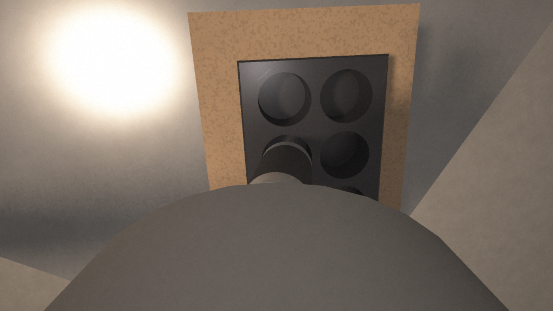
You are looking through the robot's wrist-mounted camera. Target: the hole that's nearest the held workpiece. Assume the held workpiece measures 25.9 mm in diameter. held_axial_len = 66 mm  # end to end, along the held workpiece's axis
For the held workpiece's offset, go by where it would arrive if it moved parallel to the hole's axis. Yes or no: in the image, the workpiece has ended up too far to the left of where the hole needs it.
Yes
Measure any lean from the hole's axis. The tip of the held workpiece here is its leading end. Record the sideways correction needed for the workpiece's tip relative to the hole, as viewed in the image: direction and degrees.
Left, 9.6°
